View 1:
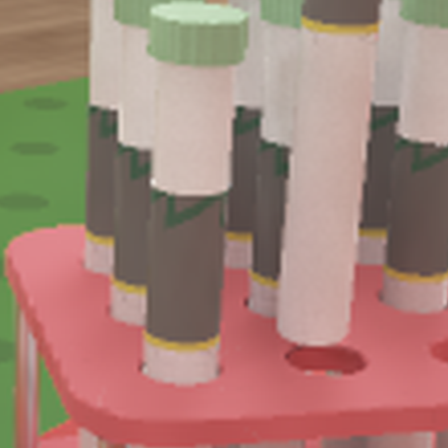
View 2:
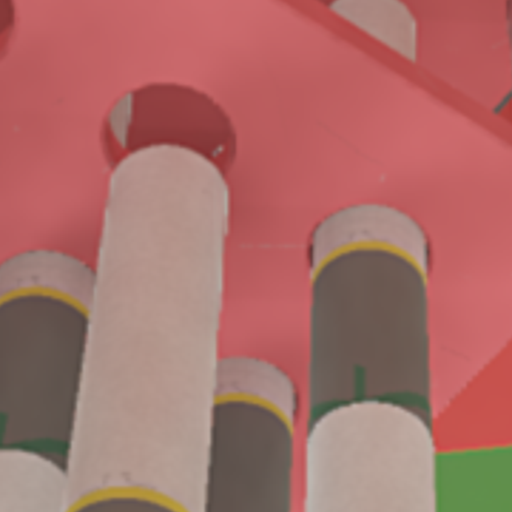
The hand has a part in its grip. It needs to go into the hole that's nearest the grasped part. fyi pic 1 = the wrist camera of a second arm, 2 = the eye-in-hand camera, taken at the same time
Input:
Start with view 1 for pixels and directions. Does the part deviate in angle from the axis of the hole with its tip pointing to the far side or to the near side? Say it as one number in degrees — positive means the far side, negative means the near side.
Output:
1
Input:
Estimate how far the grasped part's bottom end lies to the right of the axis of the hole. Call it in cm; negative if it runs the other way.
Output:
-0.29
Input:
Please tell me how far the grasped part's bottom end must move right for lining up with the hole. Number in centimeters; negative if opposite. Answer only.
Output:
0.29
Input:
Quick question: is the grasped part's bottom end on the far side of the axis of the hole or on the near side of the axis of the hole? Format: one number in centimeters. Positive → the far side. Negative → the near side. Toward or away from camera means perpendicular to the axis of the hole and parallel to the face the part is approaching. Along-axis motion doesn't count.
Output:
0.19
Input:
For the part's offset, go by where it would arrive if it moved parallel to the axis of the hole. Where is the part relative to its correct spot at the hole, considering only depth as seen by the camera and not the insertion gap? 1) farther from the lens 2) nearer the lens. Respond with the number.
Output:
1
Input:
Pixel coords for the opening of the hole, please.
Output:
[327, 359]
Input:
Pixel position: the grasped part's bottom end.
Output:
[311, 333]
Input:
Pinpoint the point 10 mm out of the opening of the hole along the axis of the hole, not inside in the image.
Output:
[332, 301]
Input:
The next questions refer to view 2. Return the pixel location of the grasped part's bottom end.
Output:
[168, 191]
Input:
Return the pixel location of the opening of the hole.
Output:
[168, 141]
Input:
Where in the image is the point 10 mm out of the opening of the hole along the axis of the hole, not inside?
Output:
[161, 200]
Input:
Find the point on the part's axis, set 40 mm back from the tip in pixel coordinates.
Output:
[139, 456]
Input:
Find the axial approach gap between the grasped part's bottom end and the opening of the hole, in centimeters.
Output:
0.35 cm
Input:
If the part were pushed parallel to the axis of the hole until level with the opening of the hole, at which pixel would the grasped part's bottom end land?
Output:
[171, 171]
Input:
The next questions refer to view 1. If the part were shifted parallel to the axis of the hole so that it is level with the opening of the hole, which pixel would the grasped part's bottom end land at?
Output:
[309, 353]
